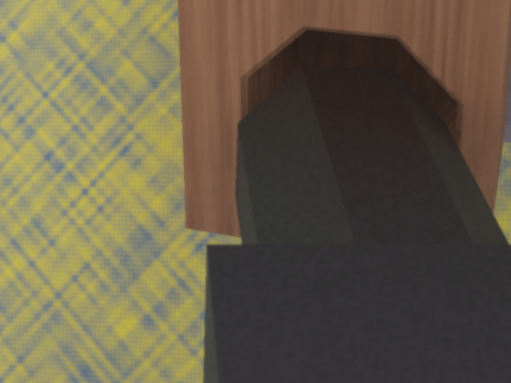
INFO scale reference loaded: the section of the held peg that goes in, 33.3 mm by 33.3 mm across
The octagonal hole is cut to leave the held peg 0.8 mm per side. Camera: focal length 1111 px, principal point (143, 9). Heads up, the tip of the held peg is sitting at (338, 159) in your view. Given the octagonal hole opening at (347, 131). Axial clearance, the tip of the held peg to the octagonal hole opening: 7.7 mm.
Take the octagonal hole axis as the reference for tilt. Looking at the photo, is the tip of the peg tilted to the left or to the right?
To the left.

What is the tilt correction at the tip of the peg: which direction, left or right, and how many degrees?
Right, 19°
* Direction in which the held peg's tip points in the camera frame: [0.00, -0.38, 0.92]
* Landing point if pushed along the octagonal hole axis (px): (347, 137)
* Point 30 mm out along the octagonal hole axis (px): (308, 228)

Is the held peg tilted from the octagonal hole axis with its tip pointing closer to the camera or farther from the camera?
Farther

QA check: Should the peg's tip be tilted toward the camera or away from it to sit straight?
The tip should be tilted 6° toward the camera.

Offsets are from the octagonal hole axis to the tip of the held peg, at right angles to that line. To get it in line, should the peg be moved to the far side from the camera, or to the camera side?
To the camera side, 1 mm.

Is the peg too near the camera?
No
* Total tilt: 20°
